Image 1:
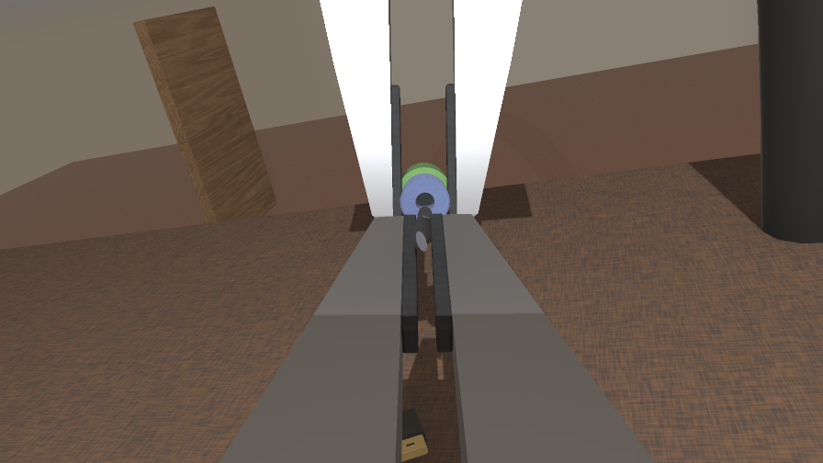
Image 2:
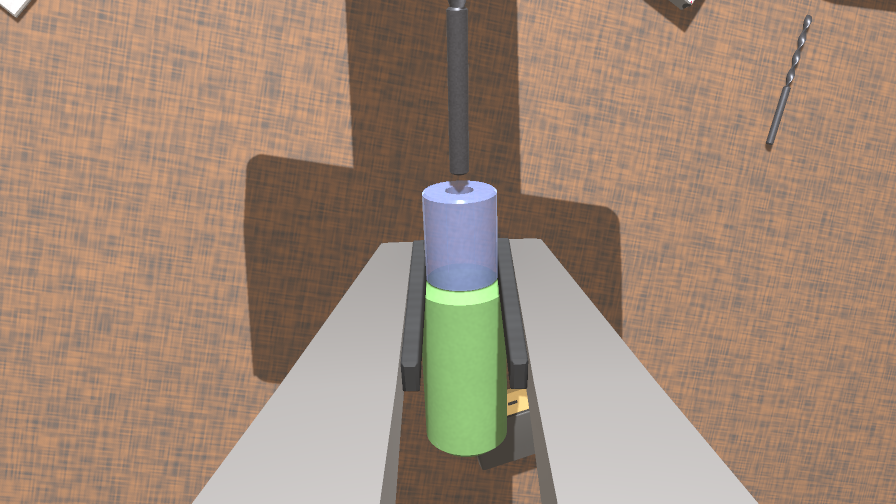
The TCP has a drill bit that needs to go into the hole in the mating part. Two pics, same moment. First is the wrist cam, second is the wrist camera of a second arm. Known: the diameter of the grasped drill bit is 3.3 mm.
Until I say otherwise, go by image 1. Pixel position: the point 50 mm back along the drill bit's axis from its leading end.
(422, 235)

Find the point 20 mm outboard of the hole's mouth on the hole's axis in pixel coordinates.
(425, 211)

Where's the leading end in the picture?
(424, 213)

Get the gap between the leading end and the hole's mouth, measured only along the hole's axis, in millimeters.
2 mm

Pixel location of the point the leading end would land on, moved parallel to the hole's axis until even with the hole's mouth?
(424, 211)

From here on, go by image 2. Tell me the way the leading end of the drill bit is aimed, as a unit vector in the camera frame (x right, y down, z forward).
[0.02, 0.91, 0.42]

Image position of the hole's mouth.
(459, 190)

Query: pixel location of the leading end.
(459, 172)

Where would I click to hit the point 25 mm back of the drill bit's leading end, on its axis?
(457, 16)

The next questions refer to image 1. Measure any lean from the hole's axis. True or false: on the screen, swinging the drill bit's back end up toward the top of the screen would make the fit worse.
True

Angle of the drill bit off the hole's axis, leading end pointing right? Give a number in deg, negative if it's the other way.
+1

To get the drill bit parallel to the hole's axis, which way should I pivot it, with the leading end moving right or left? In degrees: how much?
left, 1 deg

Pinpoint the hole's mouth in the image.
(425, 202)

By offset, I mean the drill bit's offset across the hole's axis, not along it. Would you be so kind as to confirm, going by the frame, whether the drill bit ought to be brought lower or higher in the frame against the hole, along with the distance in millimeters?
Higher, 3 mm

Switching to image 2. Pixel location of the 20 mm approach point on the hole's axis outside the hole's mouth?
(455, 66)

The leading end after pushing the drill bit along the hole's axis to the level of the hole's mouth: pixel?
(459, 185)
